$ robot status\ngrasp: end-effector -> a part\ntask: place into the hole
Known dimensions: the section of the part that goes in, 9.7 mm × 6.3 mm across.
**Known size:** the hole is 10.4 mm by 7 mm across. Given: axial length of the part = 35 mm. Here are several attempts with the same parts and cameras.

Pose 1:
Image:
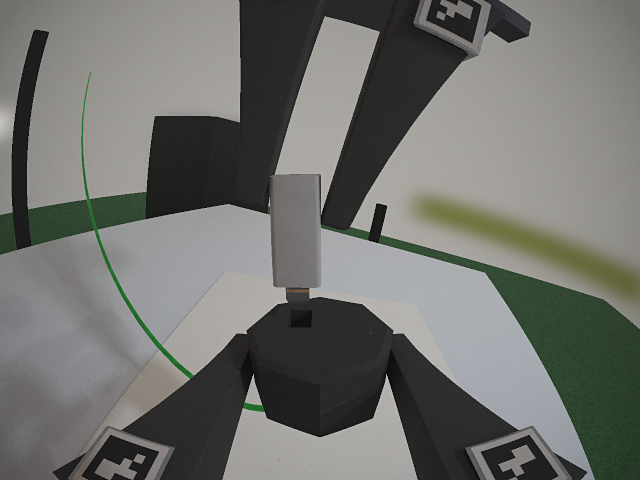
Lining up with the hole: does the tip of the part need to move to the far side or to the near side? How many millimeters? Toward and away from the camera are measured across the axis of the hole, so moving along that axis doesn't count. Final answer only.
0.1 mm to the far side
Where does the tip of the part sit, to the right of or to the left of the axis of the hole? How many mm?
0.1 mm left
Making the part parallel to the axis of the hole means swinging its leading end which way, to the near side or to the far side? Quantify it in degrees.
0.0°
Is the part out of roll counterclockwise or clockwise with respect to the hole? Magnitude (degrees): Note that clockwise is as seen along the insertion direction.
0.0°

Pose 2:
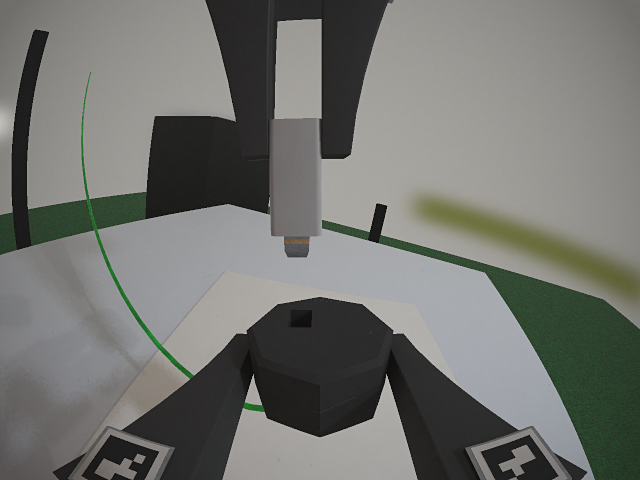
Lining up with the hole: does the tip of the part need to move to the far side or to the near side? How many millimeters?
0.0 mm
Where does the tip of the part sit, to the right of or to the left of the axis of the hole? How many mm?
0.0 mm
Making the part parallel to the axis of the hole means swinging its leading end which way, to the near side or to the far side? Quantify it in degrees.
0.0°
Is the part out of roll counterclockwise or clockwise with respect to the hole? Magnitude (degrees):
0.0°

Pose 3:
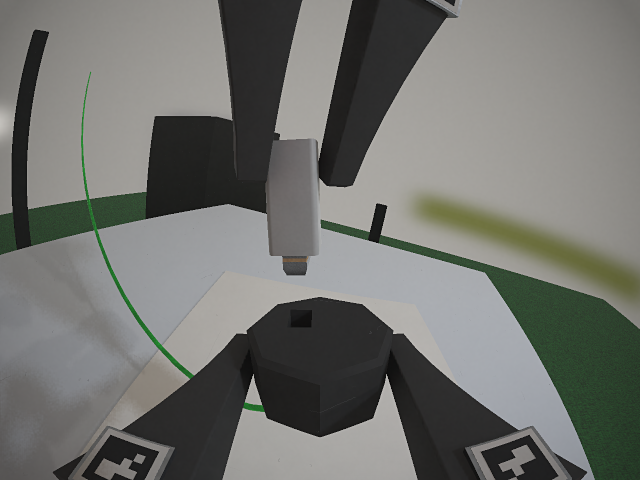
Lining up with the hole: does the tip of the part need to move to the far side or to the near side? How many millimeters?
0.0 mm
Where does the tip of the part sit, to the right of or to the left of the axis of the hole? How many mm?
0.3 mm left
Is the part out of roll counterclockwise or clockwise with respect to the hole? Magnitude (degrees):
3.4° clockwise

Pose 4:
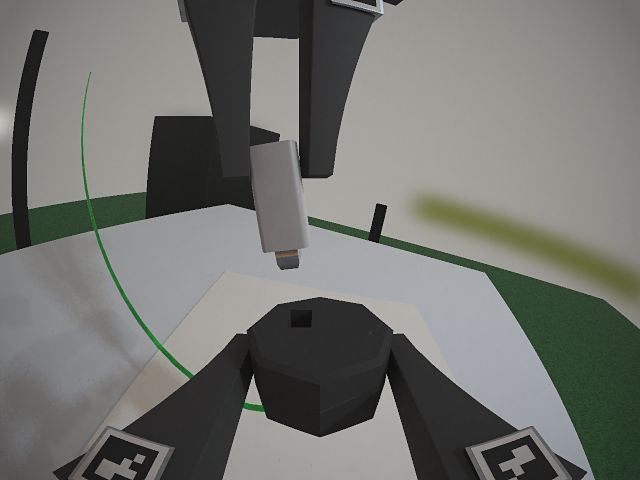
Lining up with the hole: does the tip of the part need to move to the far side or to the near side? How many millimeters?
4.9 mm to the near side
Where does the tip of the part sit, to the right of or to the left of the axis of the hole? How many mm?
2.2 mm left
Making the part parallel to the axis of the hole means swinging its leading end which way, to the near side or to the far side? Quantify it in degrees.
0.8° to the far side
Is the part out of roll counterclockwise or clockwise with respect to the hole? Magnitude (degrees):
0.5° clockwise

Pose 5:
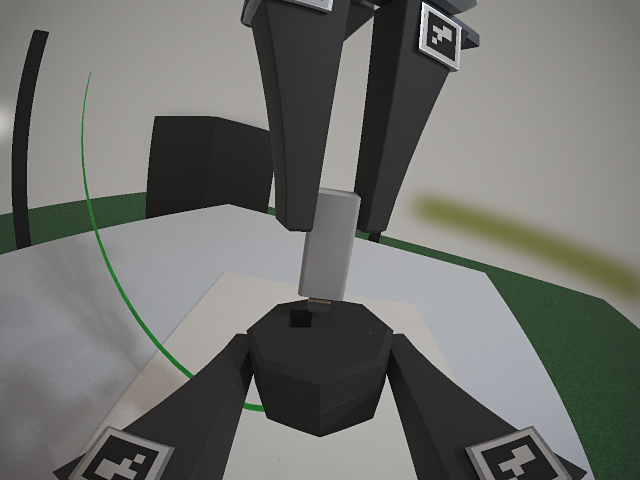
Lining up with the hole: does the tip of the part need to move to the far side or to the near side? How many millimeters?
2.4 mm to the near side
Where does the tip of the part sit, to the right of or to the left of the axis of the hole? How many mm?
5.3 mm right
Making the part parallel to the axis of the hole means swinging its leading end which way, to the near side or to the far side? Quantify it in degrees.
2.1° to the near side
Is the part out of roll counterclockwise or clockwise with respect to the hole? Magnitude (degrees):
0.3° counterclockwise

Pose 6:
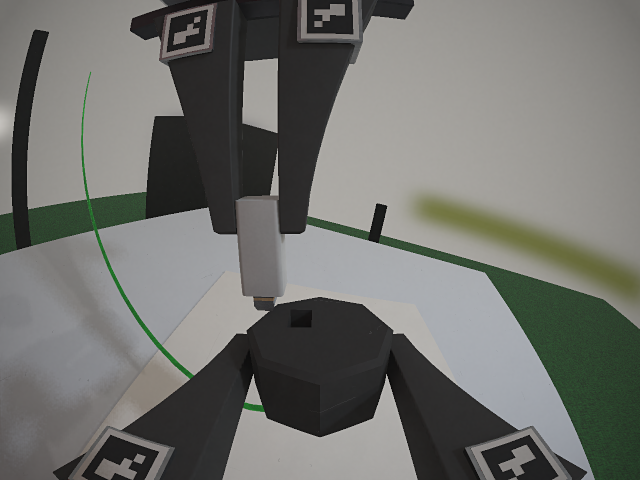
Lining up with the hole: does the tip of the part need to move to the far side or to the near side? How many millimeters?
9.3 mm to the near side
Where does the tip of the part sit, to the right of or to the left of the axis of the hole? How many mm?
10.2 mm left
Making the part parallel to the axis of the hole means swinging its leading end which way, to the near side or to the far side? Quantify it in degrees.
0.0°
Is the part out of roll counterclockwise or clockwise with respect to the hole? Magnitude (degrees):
0.0°

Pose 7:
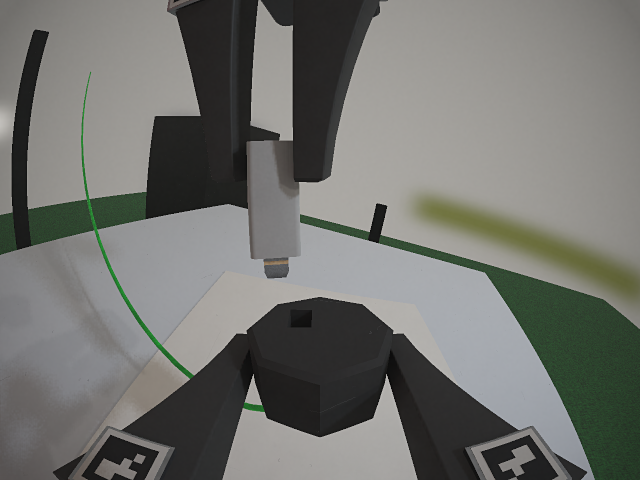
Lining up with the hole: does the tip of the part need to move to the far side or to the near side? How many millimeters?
0.8 mm to the far side
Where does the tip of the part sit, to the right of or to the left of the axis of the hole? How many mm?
6.4 mm left
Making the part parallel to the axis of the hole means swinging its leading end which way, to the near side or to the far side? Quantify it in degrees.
1.5° to the far side
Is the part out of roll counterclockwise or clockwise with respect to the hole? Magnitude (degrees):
12.4° counterclockwise

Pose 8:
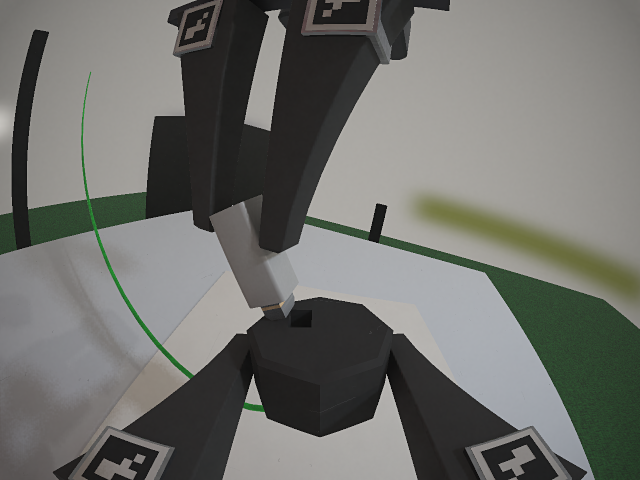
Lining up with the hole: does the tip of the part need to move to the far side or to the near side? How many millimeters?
1.7 mm to the near side
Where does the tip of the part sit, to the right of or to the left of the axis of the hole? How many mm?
5.1 mm left
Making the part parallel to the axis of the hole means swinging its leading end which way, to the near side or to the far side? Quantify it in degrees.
4.9° to the far side
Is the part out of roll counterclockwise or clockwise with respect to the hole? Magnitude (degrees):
14.5° clockwise
